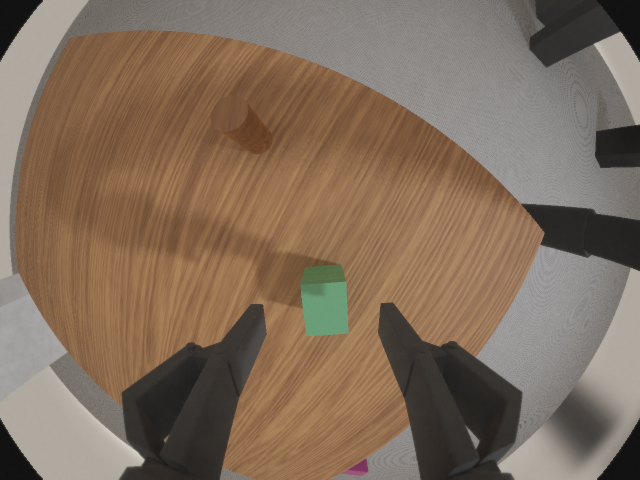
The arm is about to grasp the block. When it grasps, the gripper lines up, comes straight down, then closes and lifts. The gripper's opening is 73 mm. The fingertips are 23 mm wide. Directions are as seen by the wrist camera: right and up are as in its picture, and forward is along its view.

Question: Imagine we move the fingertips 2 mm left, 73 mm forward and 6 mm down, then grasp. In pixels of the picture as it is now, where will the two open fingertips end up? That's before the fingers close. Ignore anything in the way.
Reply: (281, 299) and (357, 299)

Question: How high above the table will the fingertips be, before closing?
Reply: 23 mm

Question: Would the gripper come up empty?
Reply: No.

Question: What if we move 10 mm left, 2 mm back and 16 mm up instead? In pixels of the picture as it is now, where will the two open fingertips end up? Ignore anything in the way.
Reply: (248, 295) and (366, 295)

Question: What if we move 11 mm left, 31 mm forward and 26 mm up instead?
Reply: (258, 273) and (355, 272)
